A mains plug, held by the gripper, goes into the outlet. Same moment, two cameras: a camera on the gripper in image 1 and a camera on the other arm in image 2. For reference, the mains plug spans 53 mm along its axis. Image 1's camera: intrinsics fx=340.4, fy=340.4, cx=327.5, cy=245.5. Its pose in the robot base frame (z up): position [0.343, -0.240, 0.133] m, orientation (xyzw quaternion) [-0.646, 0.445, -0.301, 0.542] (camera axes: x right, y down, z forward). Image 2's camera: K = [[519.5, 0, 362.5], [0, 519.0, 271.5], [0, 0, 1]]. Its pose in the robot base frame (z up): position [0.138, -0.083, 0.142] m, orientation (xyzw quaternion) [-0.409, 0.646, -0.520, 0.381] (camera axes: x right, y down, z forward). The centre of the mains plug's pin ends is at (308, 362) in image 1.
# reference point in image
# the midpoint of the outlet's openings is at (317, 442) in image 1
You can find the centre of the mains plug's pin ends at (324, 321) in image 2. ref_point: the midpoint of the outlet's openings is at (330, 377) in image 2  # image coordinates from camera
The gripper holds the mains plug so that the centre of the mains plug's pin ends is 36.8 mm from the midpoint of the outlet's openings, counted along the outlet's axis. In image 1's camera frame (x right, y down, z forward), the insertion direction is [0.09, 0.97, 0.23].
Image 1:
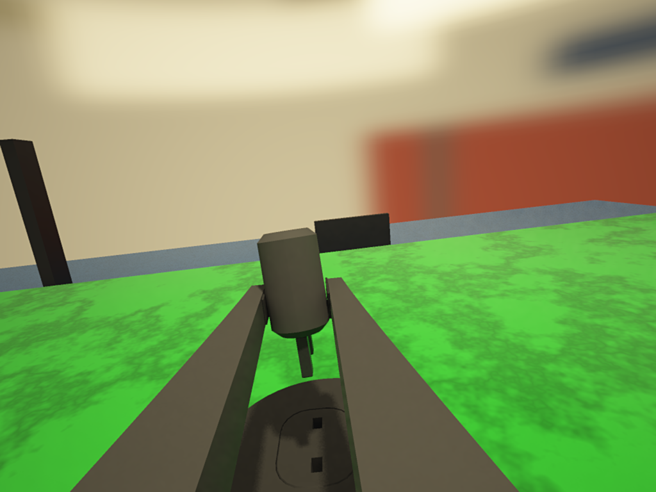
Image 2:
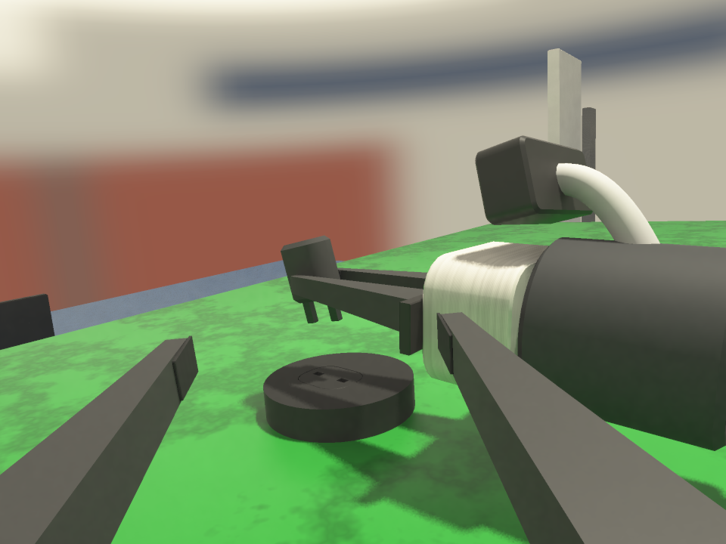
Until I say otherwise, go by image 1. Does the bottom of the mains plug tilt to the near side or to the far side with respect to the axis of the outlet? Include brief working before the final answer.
If it were straight, the mains plug would be seen about 58° from end-on
It's seen about 69° from end-on
Its back end leans 69 - 58 = 11° to the far side, so its bottom points to the near side
Answer: near side

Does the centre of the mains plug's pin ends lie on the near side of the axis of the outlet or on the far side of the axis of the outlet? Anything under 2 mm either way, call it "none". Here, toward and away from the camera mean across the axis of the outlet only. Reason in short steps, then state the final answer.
Image 1: bottom at (308, 362), outlet at (317, 442)
Image 2: bottom at (324, 321), outlet at (330, 377)
Let g be the gap along the axis, d the offset away from image 1's camera, and s the offset to the right in image 1
s ≈ 0.5 mm
In image 1 it looks 27.7 mm out along the axis: 0.73 g + 0.68 d = 27.7
In image 2 it looks -0.5 mm across the axis (right is positive): -0.75 d + 0.66 s = -0.5
Solving: g = 36.9 mm, d = 1.1 mm
Answer: none

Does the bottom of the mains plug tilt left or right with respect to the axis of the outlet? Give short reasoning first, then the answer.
Bottom at (308, 362)
50 mm back along its center line: (288, 238)
If it were straight, that would be at (294, 240)
The difference has a component of 5.3 px left
At about 2.66 px/mm, that's 5.3 / 2.66 = 2.0 mm
Its back end leans asin(2.0 / 50) = 2° that way, so its bottom points right
Answer: right
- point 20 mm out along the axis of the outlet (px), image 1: (312, 401)
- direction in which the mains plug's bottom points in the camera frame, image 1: [0.16, 0.99, 0.05]
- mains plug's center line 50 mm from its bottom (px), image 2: (305, 245)
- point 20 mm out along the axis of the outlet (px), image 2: (327, 347)
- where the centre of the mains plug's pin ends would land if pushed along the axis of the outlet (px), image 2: (329, 376)
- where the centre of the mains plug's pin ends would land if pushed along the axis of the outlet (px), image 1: (318, 440)

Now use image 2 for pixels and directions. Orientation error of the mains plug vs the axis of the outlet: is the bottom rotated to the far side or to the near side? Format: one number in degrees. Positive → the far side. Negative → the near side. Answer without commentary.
-5

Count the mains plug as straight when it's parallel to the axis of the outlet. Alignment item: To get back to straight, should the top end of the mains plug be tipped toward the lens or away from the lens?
The top end should be tipped 5° toward the lens.

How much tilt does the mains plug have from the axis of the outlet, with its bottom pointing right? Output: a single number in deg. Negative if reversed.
10
